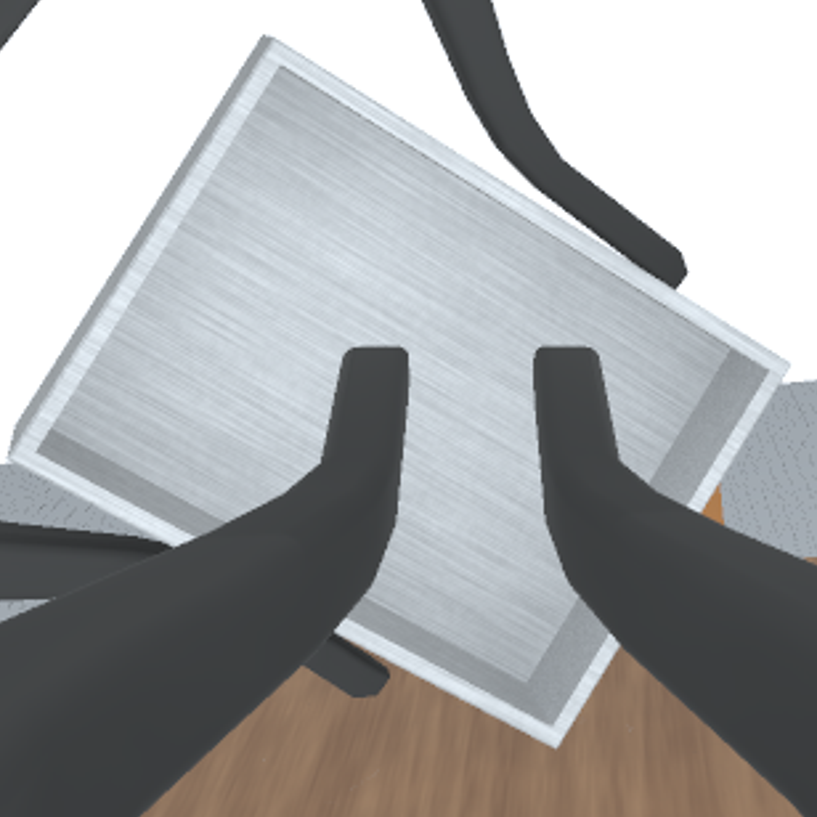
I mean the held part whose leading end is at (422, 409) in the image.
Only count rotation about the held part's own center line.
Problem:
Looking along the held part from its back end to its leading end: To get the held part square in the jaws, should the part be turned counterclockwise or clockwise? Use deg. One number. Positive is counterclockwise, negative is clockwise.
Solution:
5.1
